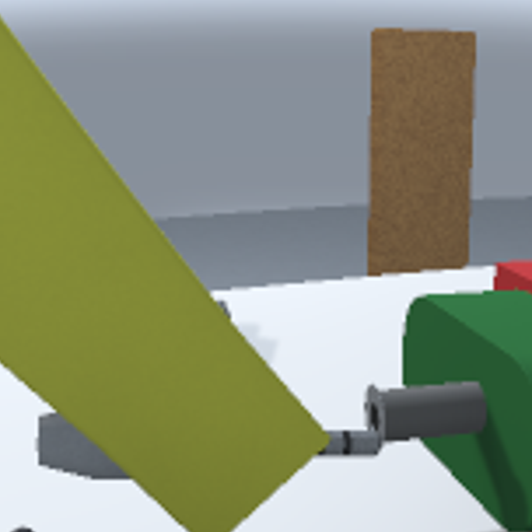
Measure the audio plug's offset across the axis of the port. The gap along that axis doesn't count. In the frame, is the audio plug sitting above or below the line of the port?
Below
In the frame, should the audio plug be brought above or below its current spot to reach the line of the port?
Above
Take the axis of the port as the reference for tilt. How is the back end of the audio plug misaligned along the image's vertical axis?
Tilted up
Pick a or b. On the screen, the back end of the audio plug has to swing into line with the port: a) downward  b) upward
a
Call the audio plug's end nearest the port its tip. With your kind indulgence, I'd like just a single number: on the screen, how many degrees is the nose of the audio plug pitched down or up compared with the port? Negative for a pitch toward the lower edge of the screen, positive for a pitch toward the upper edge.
-6.3°
